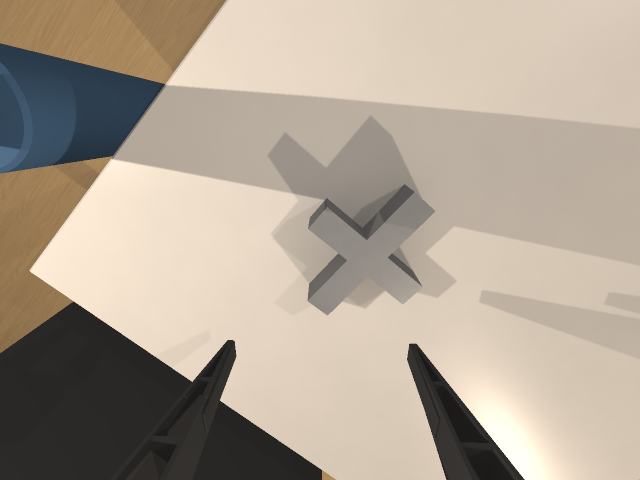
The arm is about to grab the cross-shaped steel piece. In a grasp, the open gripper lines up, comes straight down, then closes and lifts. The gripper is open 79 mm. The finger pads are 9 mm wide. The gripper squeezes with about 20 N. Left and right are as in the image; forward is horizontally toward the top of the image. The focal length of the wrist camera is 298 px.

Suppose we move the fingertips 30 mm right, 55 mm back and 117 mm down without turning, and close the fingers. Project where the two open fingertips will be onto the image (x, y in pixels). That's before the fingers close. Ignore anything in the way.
(312, 305) and (401, 307)

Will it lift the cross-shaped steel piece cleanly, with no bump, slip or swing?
No.

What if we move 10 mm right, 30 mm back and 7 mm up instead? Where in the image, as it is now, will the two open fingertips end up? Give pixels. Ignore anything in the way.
(259, 408) and (426, 412)

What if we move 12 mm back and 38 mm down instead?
(255, 319) and (389, 321)

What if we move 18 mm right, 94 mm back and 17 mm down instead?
(287, 448) and (413, 451)

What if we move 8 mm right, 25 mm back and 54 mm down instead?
(273, 320) and (394, 323)

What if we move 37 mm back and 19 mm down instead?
(251, 376) and (392, 379)

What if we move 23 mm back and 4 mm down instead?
(242, 379) and (401, 382)

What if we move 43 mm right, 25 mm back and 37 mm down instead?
(328, 338) and (460, 341)
